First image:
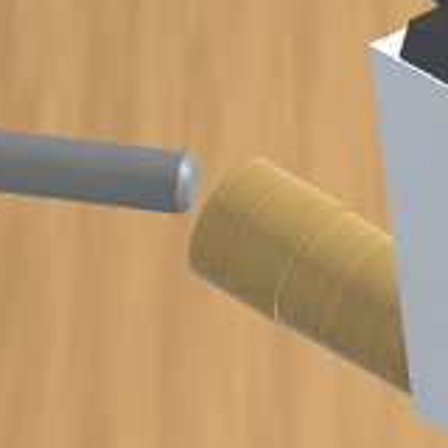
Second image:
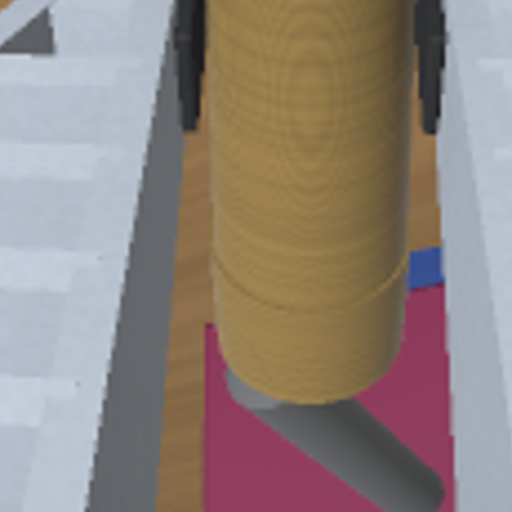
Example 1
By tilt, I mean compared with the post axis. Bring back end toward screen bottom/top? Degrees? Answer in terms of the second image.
Toward screen bottom, 15°
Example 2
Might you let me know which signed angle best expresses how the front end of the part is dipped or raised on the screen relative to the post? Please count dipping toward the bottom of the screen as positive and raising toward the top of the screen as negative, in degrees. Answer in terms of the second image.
+15°
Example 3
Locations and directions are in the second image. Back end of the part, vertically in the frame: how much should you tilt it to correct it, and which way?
15°, down
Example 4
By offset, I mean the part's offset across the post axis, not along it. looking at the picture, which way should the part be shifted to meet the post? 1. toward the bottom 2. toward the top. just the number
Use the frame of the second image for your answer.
1
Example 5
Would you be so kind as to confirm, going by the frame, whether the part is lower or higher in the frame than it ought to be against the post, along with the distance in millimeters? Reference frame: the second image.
Higher, 0.7 mm
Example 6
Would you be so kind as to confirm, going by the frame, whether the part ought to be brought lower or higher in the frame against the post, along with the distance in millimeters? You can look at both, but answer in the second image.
Lower, 0.7 mm
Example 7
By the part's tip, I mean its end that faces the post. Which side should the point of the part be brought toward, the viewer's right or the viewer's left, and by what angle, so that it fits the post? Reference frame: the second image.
The viewer's right, 19°
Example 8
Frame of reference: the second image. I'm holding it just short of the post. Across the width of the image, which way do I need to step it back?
To the left.
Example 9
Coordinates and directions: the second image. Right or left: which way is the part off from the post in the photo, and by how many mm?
Right, 8.6 mm
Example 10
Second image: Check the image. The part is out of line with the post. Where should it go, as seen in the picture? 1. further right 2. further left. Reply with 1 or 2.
2
